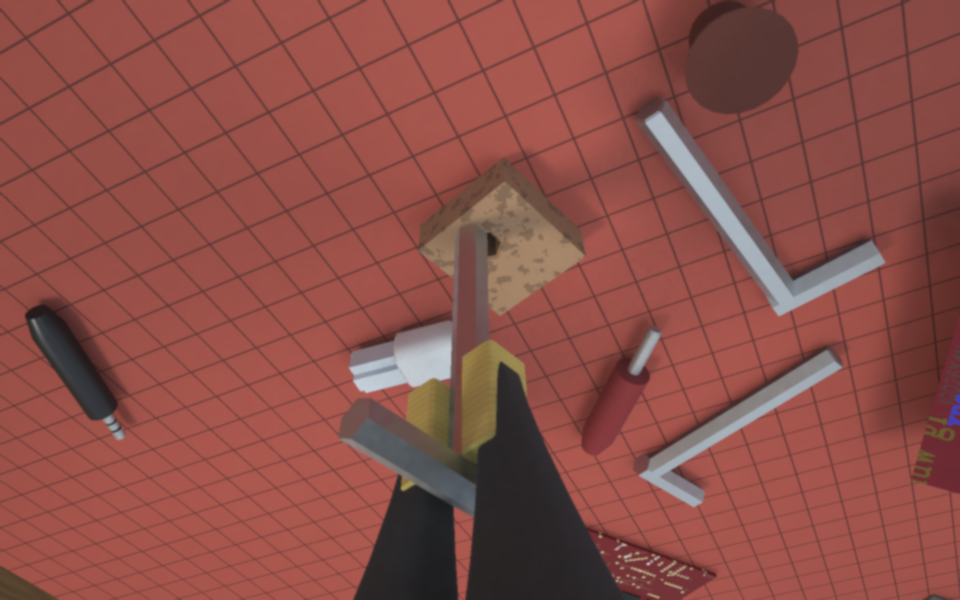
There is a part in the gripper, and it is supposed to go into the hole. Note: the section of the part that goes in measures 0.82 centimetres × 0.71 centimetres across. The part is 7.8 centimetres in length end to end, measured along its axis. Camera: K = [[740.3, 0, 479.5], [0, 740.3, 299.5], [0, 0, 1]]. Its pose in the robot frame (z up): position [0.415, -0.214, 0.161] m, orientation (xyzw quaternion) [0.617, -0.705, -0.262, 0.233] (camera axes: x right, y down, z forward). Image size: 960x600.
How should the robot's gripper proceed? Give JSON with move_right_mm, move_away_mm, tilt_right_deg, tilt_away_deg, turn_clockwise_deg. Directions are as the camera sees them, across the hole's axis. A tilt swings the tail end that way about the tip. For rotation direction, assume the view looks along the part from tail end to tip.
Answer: {"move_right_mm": 3.4, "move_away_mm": 3.6, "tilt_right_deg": 0, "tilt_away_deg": 0, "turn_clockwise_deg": 0}

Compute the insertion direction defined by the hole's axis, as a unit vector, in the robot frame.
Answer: [0.00, 0.00, -1.00]

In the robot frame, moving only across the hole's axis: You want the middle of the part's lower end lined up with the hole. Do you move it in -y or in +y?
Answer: -y

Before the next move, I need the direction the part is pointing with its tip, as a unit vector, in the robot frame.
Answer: [0.00, 0.00, -1.00]

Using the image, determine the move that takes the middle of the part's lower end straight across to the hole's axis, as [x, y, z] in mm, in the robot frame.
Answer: [-4.0, -2.9, 0.0]

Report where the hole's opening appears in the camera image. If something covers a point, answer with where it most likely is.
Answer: (484, 247)

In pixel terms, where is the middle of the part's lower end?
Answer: (471, 235)

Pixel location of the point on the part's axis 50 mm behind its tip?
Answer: (469, 385)

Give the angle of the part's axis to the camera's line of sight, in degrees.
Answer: 36 degrees

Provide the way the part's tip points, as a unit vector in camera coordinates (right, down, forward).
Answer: [0.00, -0.66, 0.75]

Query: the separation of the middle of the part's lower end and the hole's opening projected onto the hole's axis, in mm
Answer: 0.2 mm

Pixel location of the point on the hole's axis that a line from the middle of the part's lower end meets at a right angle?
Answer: (484, 247)

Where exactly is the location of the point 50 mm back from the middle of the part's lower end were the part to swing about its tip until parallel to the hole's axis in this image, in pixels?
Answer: (469, 385)

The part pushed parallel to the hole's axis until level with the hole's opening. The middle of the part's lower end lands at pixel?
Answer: (471, 235)
